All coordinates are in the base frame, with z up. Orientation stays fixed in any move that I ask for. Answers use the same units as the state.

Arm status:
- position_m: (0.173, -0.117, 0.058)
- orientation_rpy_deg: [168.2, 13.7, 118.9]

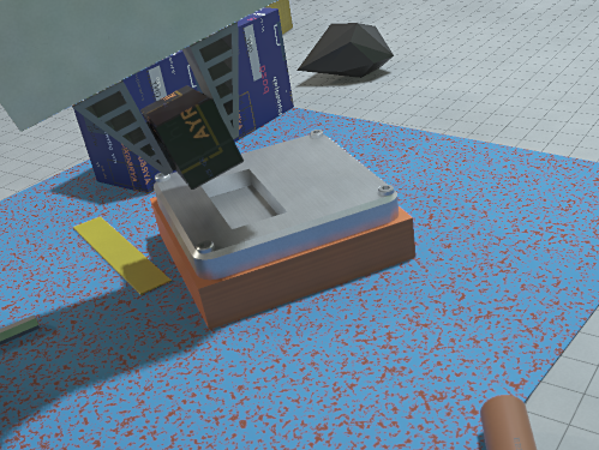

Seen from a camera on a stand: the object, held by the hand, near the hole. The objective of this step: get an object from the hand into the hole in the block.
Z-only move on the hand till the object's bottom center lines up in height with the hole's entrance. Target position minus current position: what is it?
(0.000, 0.000, -0.019)

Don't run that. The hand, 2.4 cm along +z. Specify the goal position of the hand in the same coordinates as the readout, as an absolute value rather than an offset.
(0.173, -0.117, 0.082)
